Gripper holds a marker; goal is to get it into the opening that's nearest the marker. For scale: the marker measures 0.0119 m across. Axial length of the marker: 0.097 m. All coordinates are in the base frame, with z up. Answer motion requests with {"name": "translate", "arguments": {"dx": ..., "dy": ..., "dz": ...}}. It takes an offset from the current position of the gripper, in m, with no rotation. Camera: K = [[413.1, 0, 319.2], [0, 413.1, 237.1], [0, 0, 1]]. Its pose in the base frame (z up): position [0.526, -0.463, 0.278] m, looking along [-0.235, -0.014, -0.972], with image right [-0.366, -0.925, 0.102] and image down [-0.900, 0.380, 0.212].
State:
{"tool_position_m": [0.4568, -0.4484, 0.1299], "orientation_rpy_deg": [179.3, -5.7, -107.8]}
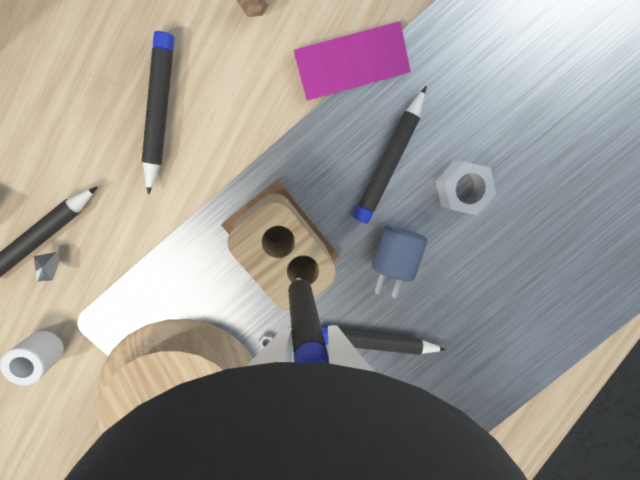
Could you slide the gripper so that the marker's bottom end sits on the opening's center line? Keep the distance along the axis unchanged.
{"name": "translate", "arguments": {"dx": -0.0010, "dy": -0.0034, "dz": 0.0000}}

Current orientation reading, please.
[179.3, -5.7, -107.8]
